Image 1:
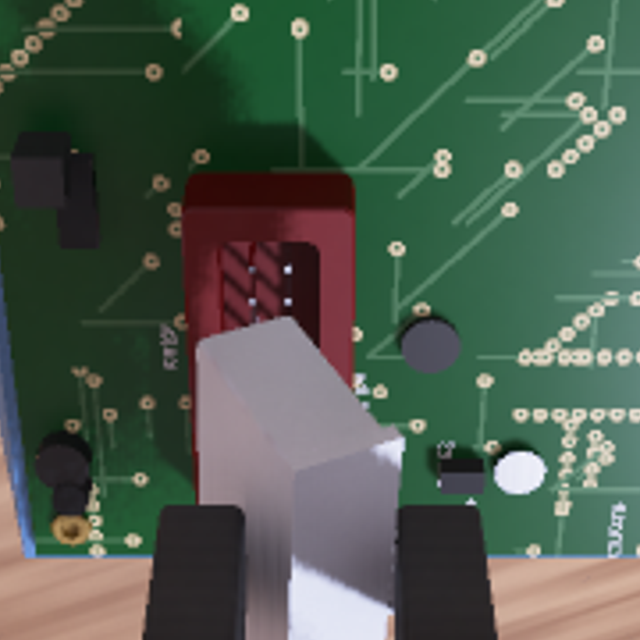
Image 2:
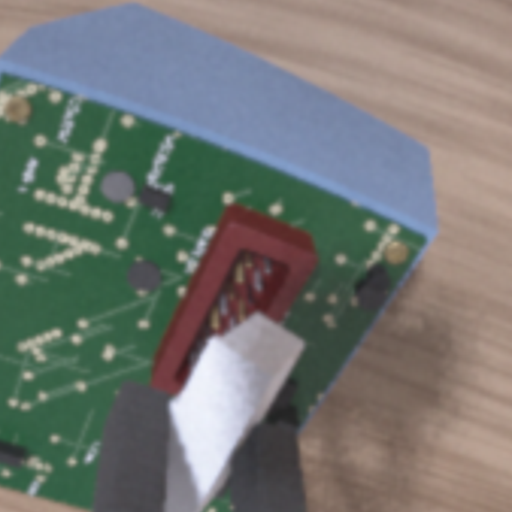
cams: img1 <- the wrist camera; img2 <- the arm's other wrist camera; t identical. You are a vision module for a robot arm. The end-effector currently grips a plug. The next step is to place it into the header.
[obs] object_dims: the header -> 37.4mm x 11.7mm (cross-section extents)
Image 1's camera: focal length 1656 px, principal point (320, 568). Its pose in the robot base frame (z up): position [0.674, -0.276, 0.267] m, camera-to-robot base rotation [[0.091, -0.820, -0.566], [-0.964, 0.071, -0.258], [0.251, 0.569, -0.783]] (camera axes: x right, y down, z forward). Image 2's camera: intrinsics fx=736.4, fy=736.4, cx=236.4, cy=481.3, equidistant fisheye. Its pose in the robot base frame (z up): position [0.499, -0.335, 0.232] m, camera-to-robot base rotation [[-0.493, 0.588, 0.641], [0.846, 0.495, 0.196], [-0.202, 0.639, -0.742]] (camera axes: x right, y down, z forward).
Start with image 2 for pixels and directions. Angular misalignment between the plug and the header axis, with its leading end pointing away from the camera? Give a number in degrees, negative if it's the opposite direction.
21
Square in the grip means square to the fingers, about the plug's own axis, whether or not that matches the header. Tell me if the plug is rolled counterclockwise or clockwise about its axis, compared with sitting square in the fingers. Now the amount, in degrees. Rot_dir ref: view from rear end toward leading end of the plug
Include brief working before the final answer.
Across its leading end, its midline runs from (213, 389) to (260, 419)
Square in the fingers, that would run from (213, 390) to (261, 418)
So it's rolled about 2° clockwise
Final answer: 2 degrees clockwise
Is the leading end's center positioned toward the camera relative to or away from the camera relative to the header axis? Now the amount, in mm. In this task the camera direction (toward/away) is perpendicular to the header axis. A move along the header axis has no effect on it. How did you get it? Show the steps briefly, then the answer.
Image 2: leading end at (237, 404), header at (228, 326)
Image 1: leading end at (243, 462), header at (271, 386)
Let g be the gap along the axis, d the offset away from image 2's camera, and s the offset to the right in image 2
s ≈ 1.0 mm
In image 2 it looks 15.0 mm out along the axis: 0.57 g + 0.82 d = 15.0
In image 1 it looks 8.3 mm out along the axis: 0.5 g - 0.76 d + 0.42 s = 8.3
Solving: g = 21.2 mm, d = 3.6 mm
Final answer: 3.6 mm away
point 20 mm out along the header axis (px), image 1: (267, 476)
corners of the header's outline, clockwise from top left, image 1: (216, 242), (320, 242), (320, 515), (227, 515)
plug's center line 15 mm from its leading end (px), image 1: (305, 549)
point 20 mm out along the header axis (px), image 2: (231, 386)
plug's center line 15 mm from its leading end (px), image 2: (209, 432)
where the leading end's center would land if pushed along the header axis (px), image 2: (234, 339)
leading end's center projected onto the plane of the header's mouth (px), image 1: (250, 366)
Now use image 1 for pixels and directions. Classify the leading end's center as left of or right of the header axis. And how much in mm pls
2.7 mm left
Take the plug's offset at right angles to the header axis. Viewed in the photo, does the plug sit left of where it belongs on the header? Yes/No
Yes
